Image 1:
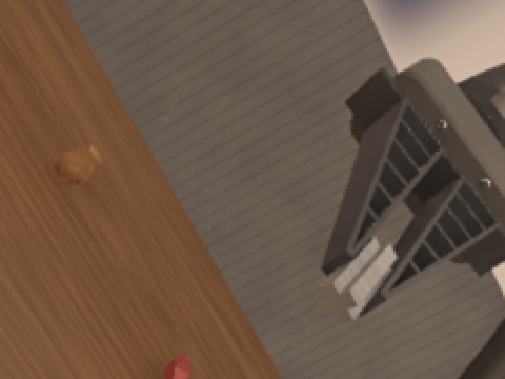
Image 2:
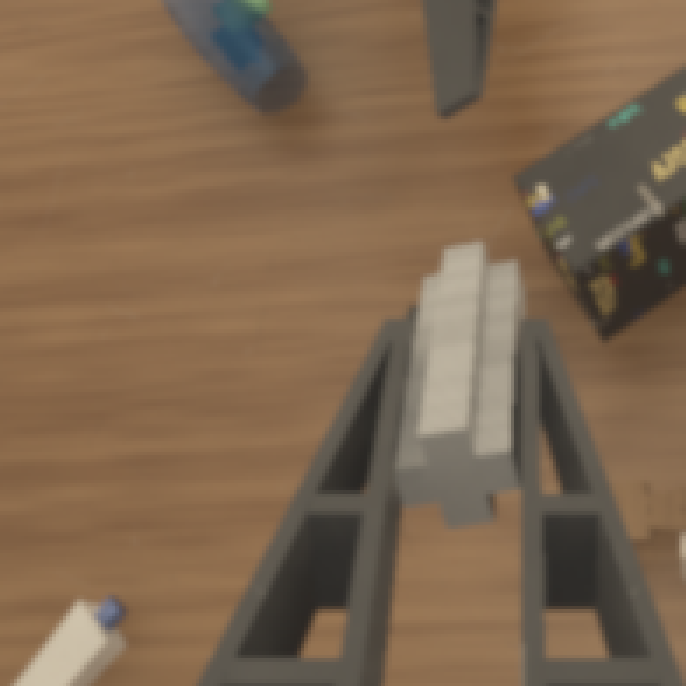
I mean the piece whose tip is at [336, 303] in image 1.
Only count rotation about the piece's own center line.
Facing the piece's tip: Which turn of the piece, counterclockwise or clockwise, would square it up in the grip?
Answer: counterclockwise

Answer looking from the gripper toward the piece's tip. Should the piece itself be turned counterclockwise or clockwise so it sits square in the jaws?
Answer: clockwise
